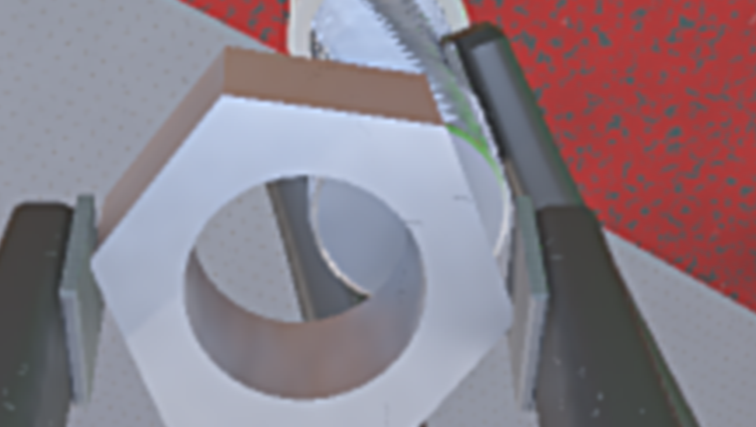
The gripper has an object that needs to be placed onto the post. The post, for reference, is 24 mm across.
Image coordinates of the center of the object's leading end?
(299, 221)

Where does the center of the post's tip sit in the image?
(411, 214)

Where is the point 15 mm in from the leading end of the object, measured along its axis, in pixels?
(303, 271)

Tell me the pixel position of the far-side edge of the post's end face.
(416, 300)

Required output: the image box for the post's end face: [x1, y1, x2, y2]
[317, 124, 503, 300]

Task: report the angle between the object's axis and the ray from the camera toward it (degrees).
20

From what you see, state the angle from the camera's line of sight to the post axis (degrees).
20

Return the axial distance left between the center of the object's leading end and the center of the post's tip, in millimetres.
4

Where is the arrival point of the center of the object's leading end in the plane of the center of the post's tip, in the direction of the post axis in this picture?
(300, 209)

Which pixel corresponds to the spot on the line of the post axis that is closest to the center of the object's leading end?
(413, 227)

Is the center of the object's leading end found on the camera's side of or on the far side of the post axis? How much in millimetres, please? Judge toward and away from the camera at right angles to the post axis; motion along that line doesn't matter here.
2 mm to the camera's side

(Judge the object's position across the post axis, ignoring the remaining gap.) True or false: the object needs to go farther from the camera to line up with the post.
True

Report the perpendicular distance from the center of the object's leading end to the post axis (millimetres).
13
